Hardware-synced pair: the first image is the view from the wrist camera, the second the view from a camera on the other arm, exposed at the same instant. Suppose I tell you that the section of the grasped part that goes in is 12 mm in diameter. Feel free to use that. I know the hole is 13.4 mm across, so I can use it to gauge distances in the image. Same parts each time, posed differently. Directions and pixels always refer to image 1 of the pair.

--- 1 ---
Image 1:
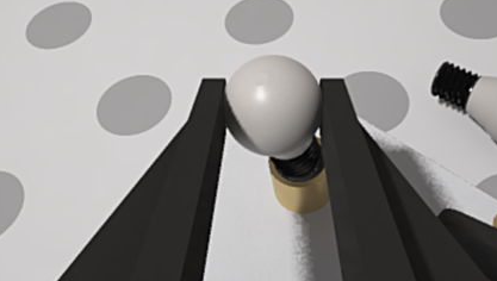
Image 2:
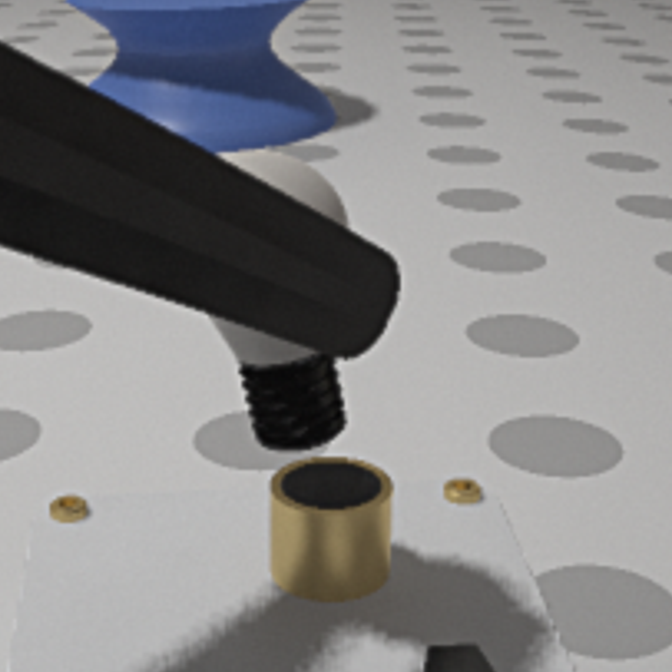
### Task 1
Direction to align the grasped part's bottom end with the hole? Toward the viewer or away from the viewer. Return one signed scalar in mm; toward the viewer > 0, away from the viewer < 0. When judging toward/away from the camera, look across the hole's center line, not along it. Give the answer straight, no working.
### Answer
-6

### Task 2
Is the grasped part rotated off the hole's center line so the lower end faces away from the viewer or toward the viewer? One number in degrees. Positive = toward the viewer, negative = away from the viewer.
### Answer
-7

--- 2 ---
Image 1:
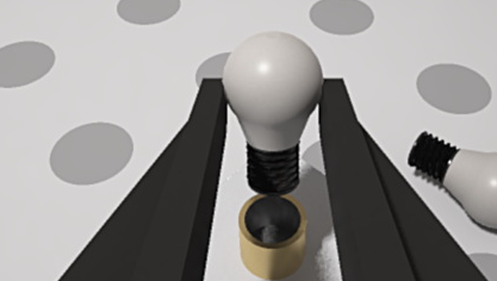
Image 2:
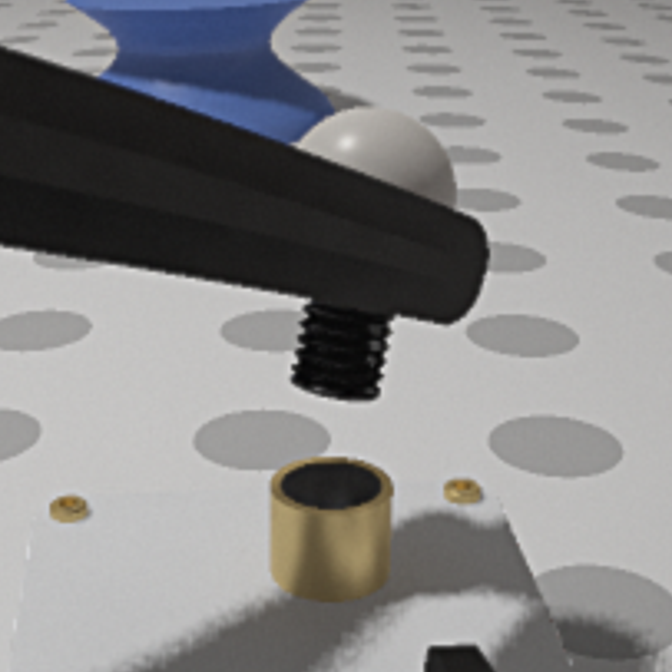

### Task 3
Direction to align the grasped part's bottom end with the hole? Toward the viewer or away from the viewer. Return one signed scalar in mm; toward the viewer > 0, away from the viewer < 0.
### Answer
0

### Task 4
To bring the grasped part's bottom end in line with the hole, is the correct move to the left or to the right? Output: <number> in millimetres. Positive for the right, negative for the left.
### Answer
0

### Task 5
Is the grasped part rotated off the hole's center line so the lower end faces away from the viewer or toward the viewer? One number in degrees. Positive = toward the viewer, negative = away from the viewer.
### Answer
15
